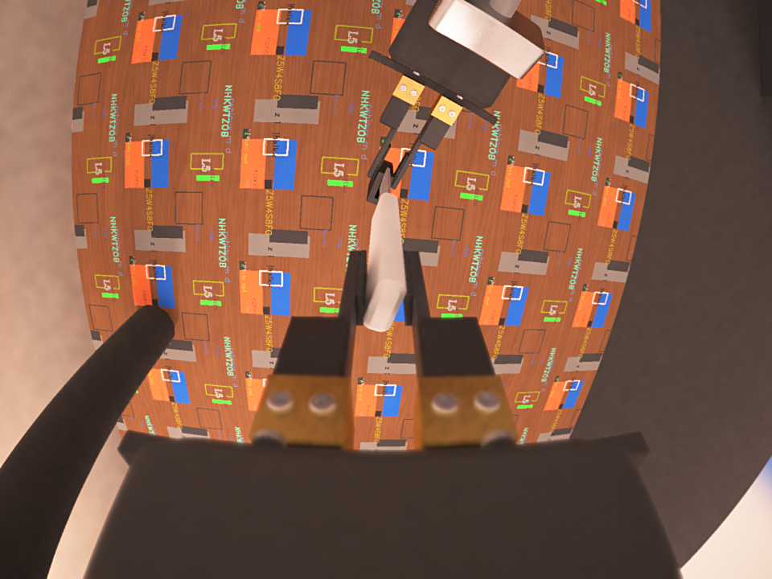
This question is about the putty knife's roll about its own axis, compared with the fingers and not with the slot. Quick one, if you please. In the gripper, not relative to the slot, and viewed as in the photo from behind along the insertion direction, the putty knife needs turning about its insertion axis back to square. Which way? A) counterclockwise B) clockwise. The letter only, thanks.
A
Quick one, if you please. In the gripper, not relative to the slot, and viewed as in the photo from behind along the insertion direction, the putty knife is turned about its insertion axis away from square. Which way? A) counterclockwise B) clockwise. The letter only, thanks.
B
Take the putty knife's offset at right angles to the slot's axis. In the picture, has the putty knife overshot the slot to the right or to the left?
It has overshot to the right.
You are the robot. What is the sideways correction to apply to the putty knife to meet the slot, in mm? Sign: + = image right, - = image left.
-4 mm
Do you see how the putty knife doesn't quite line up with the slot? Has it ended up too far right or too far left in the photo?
It's ended up too far right.
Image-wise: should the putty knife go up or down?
Down
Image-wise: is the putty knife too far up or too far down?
Too far up
